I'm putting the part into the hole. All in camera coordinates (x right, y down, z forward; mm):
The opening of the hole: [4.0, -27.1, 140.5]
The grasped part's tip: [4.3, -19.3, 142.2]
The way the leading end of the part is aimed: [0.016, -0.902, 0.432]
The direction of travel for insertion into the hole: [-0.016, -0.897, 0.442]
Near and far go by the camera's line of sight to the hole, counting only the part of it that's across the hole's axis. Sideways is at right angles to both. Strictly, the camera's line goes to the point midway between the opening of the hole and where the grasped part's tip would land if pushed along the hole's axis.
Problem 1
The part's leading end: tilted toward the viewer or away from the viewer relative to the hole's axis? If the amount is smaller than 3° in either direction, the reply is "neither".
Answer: neither
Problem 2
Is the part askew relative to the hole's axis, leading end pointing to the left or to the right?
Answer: right
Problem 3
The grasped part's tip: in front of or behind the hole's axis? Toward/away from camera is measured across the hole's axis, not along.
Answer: behind
